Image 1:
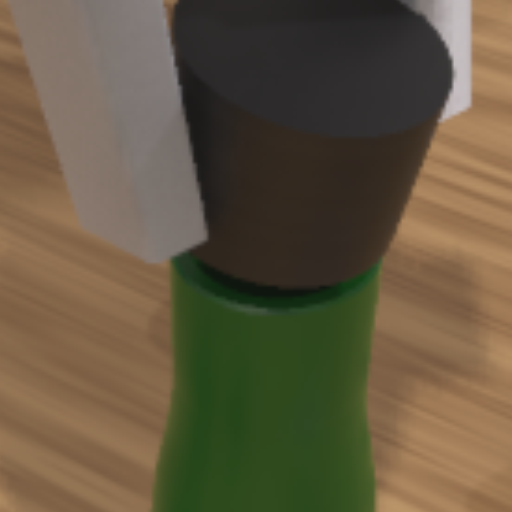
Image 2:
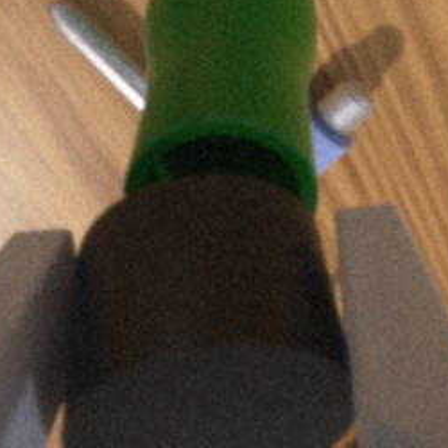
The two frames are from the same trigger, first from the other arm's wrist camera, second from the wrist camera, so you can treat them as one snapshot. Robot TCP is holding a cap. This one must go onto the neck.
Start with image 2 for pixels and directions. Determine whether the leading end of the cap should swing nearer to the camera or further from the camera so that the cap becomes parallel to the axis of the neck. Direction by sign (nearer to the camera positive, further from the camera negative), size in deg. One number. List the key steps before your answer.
If it were straight, the cap would be seen about 45° from end-on
It's seen about 53° from end-on
Its back end leans 53 - 45 = 8° further from the camera, so its leading end points nearer to the camera
So: -8
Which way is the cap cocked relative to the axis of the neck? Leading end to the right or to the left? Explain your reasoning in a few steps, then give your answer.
Leading end at x=201, y=255
10 mm back along its center line: x=207, y=342
If it were straight, that would be at x=194, y=333
The difference has a component of 14.0 px to the right
At about 10.36 px/mm, that's 14.0 / 10.36 = 1.4 mm
Its back end leans asin(1.4 / 10) = 8° that way, so its leading end points to the left
So: Left
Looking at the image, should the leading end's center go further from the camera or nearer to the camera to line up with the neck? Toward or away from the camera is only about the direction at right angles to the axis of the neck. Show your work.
Image 2: leading end at x=201, y=255, neck at x=221, y=200
Image 1: leading end at x=271, y=197, neck at x=276, y=239
Let g be the gap along the axis, d the offset away from image 2's camera, and s the offset to the right in image 2
s ≈ -1.8 mm
In image 2 it looks 5.9 mm out along the axis: 0.66 g + 0.75 d + 0.01 s = 5.9
In image 1 it looks 4.2 mm out along the axis: 0.78 g - 0.54 d + 0.31 s = 4.2
Solving: g = 7.2 mm, d = 1.6 mm
So: Nearer
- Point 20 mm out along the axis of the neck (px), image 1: x=284, y=70
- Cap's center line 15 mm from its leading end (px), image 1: x=306, y=71
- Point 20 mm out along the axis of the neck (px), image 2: x=212, y=348
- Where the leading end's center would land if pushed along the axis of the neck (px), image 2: x=205, y=210
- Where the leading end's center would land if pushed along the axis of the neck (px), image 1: x=268, y=253
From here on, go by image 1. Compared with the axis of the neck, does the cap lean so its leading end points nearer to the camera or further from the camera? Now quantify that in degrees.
Further, 3°
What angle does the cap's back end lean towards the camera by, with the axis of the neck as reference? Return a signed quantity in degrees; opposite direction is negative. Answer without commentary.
3
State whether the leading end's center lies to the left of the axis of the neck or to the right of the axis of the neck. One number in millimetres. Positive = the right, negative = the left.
-0.7
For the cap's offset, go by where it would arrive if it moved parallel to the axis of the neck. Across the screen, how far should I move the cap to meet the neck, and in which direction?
0.7 mm to the right
